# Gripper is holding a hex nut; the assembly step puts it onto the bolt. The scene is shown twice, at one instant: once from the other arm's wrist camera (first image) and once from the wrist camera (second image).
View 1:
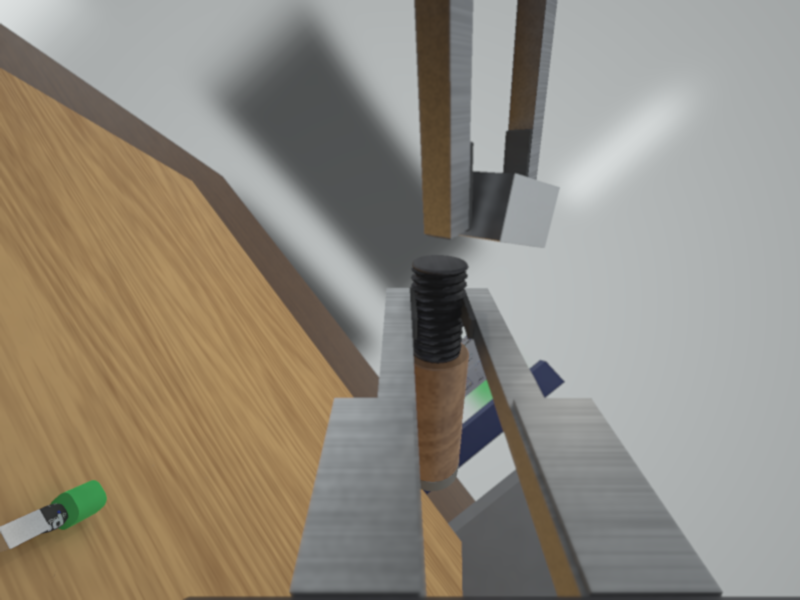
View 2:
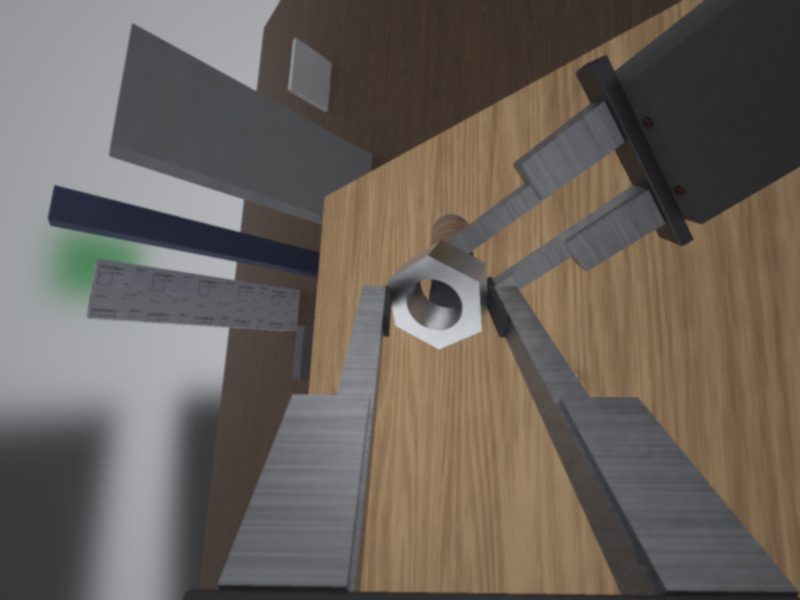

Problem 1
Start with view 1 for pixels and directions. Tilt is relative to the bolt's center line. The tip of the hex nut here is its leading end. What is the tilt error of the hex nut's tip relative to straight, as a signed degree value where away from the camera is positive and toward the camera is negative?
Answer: -11.4°
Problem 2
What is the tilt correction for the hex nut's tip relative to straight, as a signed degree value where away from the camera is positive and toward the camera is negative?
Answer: +11.4°
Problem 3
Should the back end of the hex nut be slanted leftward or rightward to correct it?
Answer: It should be slanted leftward.
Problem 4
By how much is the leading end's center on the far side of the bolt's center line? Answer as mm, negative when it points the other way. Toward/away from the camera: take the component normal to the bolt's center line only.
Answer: -4
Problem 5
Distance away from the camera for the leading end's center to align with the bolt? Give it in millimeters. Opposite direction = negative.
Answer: 4
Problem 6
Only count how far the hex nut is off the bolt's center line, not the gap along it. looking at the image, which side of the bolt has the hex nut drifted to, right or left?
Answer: right
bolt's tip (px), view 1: [439, 262]
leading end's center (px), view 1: [482, 238]
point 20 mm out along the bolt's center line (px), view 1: [442, 212]
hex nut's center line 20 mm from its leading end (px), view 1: [493, 183]
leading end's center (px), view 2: [445, 285]
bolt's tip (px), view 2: [451, 302]
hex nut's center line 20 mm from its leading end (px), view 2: [433, 305]
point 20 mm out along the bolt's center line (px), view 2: [451, 323]
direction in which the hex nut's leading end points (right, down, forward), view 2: [0.35, -0.46, 0.82]
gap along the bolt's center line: 12 mm
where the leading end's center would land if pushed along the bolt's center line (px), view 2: [445, 274]
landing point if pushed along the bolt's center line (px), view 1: [479, 267]
